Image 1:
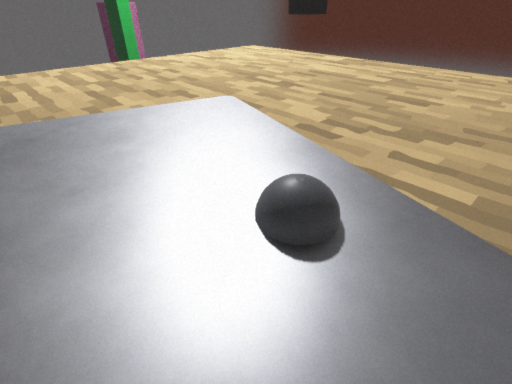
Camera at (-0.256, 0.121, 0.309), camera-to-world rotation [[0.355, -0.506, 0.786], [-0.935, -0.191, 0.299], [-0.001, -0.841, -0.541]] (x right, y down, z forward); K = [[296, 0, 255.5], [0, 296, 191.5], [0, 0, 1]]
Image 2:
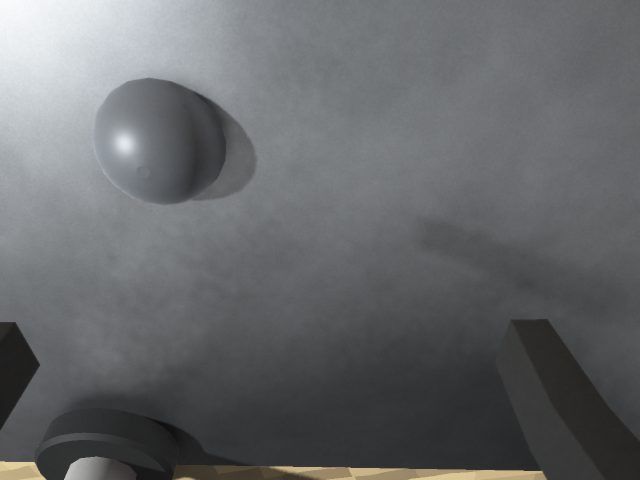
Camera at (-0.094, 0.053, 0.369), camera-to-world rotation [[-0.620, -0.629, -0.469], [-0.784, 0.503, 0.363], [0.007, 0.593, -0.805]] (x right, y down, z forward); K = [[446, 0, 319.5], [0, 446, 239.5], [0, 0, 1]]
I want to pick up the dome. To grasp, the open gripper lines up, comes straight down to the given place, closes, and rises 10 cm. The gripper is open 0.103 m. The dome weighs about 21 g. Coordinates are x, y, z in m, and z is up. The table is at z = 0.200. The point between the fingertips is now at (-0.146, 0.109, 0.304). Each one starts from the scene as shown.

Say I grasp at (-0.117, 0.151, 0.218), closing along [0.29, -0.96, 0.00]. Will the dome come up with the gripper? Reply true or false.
false

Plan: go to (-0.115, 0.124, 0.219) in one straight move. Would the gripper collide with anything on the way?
No
